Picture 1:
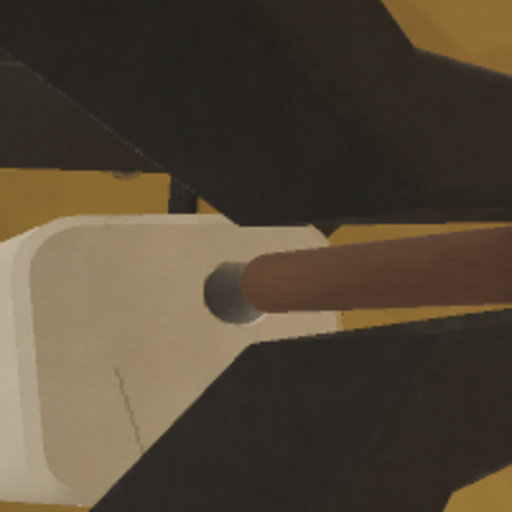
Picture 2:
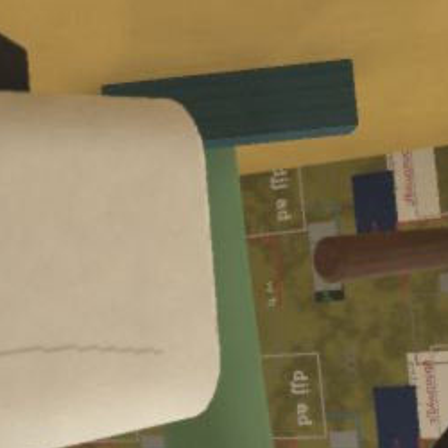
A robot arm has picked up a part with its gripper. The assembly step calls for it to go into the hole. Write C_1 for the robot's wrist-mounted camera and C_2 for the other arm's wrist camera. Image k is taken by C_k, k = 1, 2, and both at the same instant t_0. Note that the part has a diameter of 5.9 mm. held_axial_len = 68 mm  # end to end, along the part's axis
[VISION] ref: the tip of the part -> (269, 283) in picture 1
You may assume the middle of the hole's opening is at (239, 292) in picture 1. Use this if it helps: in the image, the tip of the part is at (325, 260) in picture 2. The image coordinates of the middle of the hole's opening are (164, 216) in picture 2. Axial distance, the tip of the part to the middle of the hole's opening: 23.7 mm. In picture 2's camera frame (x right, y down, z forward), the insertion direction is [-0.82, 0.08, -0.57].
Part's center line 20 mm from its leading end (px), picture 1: (368, 275)
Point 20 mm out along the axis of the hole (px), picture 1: (319, 274)
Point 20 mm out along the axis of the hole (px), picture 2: (304, 209)
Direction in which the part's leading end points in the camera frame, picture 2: [-0.78, 0.08, -0.62]
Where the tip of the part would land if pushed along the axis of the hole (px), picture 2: (164, 277)
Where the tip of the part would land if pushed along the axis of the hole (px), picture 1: (177, 304)

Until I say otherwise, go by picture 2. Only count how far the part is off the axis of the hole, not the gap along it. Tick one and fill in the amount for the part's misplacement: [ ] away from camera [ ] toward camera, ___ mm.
Away from camera, 0.9 mm

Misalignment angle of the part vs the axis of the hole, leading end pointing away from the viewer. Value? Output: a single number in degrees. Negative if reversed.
-4

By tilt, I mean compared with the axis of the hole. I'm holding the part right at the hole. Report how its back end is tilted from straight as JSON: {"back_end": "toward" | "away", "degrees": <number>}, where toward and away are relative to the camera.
{"back_end": "away", "degrees": 4}

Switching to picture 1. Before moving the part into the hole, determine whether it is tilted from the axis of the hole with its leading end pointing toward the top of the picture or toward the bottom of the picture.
Up

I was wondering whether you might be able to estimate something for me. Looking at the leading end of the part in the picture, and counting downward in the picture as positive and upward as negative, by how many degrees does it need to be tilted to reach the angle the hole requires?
+4°
